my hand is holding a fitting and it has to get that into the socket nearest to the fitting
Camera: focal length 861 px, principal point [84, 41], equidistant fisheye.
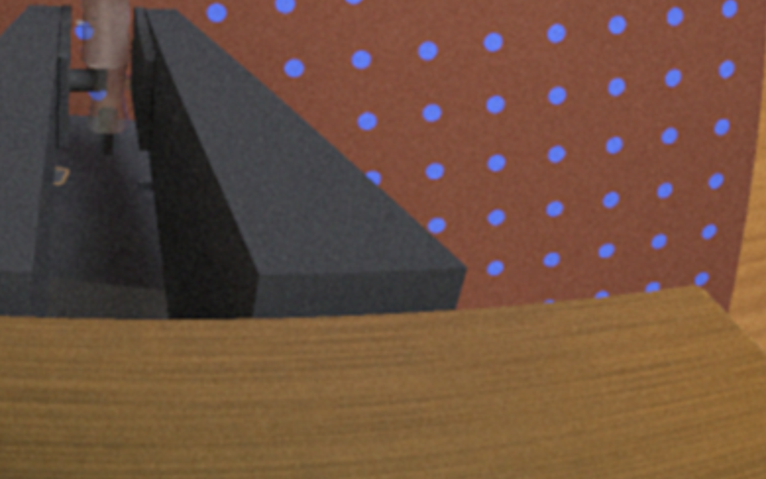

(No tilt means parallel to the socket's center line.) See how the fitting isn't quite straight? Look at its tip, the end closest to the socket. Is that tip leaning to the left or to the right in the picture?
Right
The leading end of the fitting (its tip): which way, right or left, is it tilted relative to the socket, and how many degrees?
Right, 2°
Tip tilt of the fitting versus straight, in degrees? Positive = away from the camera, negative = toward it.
+3°
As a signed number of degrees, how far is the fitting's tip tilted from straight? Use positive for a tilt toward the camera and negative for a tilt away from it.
-3°
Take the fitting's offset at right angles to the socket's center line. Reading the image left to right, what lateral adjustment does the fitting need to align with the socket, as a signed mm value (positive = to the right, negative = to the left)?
+8.2 mm
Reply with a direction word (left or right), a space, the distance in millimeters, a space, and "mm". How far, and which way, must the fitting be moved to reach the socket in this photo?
right 8.2 mm
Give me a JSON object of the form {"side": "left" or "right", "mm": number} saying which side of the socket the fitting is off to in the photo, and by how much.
{"side": "left", "mm": 8.2}
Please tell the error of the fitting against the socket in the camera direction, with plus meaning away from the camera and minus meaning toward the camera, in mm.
+2.0 mm
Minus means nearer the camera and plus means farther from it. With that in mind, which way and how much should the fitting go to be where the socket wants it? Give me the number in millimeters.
-2.0 mm
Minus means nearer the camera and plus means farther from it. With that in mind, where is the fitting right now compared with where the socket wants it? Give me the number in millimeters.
+2.0 mm
